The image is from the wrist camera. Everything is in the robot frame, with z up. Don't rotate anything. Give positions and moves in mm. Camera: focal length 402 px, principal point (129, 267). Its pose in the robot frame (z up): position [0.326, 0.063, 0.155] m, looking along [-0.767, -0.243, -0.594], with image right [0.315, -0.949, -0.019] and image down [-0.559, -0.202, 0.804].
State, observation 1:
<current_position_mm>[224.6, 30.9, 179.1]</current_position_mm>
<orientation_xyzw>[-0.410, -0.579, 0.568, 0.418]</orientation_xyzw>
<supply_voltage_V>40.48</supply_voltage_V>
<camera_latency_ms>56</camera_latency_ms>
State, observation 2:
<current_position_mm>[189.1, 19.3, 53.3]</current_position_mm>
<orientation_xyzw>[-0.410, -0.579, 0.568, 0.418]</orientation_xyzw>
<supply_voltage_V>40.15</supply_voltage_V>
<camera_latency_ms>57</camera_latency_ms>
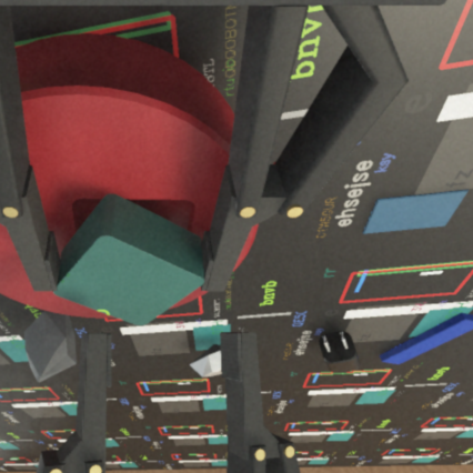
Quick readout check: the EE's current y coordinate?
19.3
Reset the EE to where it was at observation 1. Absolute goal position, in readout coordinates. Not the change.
[224.6, 30.9, 179.1]
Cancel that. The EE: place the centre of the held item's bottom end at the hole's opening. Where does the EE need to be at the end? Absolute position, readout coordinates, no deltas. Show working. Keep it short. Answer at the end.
Now at [189.1, 19.3, 53.3]
Move by [2.5, -1.0, -2.2]
x: 189.1 + 2.5 = 191.6
y: 19.3 - 1.0 = 18.3
z: 53.3 - 2.2 = 51.1
Final answer: [191.6, 18.3, 51.1]
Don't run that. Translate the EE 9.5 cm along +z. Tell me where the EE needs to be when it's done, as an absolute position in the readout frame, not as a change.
[189.1, 19.3, 148.3]
